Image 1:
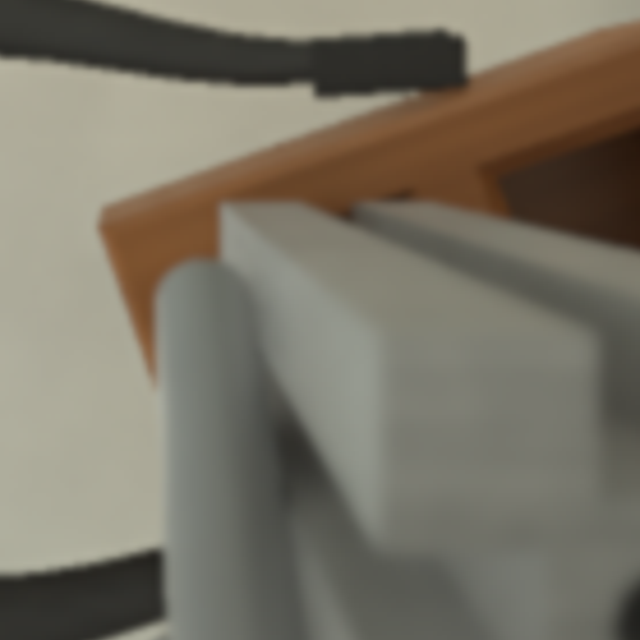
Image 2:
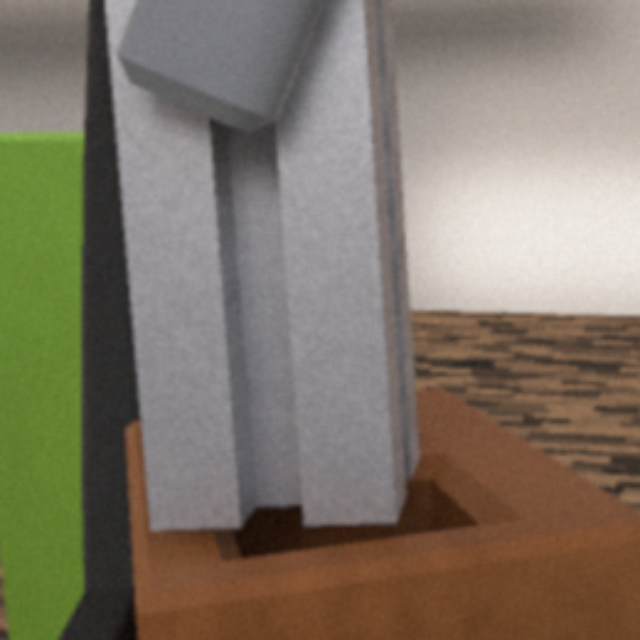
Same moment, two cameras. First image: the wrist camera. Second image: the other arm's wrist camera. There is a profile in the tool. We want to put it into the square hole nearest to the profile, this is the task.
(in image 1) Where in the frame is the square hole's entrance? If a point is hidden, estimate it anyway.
[339, 350]
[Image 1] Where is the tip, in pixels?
[325, 307]
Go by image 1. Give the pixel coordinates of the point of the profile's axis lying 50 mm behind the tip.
[445, 418]
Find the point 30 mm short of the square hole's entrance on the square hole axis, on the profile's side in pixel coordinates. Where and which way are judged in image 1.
[404, 415]
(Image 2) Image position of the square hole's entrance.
[348, 499]
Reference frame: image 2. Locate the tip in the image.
[296, 490]
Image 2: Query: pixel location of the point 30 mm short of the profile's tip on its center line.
[271, 149]
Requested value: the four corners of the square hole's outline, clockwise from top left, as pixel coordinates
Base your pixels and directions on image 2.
[221, 485], [430, 459], [494, 515], [245, 550]
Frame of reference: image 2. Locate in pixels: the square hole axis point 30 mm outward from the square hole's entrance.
[325, 163]
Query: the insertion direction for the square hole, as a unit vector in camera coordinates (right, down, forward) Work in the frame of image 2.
[0.06, 0.99, 0.09]
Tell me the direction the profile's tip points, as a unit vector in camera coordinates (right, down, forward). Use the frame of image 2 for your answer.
[0.06, 0.99, 0.10]
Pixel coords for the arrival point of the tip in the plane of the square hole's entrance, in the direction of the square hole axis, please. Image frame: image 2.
[297, 506]
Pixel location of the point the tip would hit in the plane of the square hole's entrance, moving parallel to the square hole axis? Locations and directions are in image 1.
[322, 305]
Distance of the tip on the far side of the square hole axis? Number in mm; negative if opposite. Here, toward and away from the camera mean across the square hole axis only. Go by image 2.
-0.7
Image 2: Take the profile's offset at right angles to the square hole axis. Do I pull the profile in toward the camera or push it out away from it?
Push it out away from the camera, 0.7 mm.
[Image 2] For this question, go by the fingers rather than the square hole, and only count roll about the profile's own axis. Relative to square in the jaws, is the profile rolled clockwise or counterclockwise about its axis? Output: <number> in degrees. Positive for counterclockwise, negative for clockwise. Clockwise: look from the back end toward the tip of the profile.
0
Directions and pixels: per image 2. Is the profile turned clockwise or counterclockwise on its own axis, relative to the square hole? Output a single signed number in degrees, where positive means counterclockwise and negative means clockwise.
-20
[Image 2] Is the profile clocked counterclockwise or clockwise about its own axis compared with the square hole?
Clockwise
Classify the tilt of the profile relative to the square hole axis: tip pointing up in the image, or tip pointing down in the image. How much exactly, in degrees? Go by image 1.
0°
